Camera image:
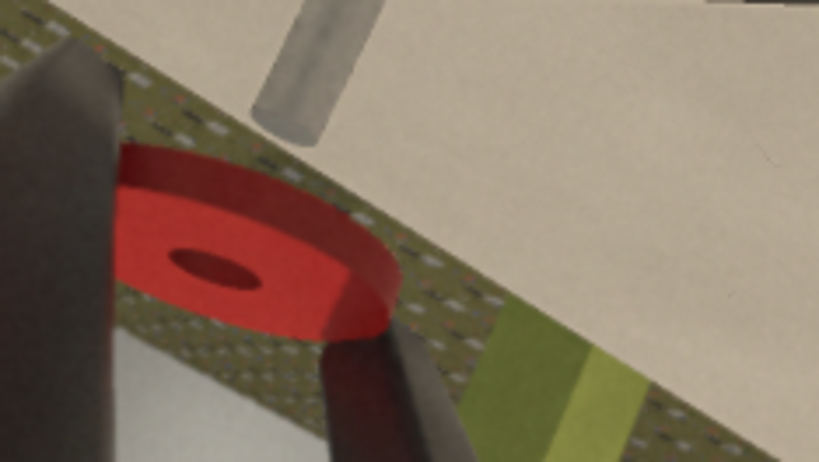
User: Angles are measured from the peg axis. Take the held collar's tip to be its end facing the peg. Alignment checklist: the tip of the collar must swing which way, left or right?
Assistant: right
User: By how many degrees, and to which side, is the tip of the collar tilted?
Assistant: 7° to the left
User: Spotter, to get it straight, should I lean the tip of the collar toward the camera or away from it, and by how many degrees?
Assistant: Toward the camera, 4°
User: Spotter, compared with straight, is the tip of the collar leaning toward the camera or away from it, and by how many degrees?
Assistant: Away from the camera, 4°
